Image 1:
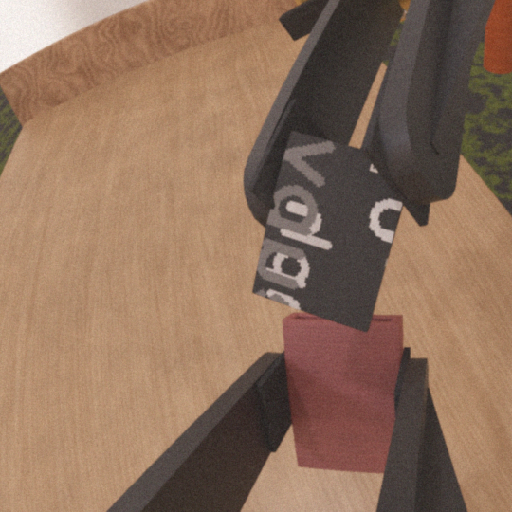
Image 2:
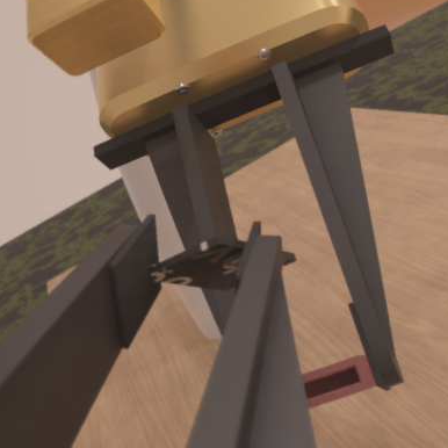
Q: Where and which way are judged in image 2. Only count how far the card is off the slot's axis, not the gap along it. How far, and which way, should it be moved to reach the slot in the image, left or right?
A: 12.2 mm right

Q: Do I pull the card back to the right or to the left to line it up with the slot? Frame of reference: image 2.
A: right

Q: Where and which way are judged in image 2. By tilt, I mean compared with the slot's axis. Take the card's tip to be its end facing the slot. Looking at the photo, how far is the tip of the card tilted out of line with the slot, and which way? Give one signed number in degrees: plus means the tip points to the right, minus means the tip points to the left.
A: 16°

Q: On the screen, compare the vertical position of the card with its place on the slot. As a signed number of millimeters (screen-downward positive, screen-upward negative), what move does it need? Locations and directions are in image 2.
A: +31.3 mm

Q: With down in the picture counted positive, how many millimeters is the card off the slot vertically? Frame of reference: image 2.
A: -31.3 mm

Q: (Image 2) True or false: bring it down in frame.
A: True

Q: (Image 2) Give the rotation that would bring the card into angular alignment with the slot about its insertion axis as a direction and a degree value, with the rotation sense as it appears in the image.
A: anticlockwise 2 deg

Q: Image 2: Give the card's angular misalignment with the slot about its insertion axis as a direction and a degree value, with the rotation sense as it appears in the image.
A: clockwise 2 deg

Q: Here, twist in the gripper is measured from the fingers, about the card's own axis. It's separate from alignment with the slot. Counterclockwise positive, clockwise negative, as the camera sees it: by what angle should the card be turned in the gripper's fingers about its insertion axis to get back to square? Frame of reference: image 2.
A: -21°

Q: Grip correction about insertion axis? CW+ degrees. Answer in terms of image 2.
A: +21°

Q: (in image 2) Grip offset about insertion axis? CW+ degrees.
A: -21°

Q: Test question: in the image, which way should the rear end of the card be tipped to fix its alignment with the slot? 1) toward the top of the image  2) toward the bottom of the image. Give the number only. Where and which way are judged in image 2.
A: 1
